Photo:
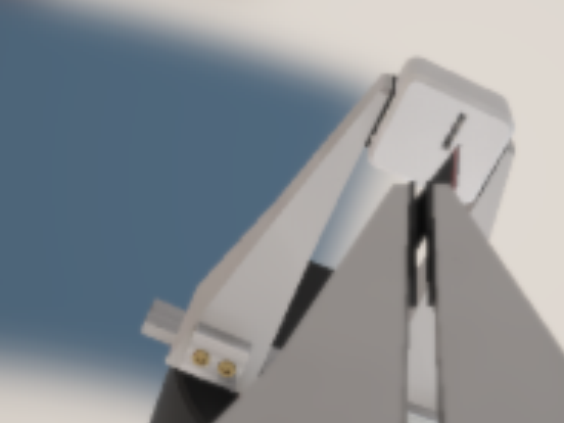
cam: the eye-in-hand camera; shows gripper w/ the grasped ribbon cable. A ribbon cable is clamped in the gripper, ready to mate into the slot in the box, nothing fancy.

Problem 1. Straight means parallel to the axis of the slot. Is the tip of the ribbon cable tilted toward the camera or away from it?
away

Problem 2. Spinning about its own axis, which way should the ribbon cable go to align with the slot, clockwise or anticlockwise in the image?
It should go clockwise.

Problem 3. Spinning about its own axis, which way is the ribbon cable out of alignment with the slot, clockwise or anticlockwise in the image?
It's out anticlockwise.

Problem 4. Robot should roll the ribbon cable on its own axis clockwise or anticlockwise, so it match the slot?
clockwise

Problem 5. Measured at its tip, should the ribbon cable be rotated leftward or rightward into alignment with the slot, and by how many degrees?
Leftward, 9.0°
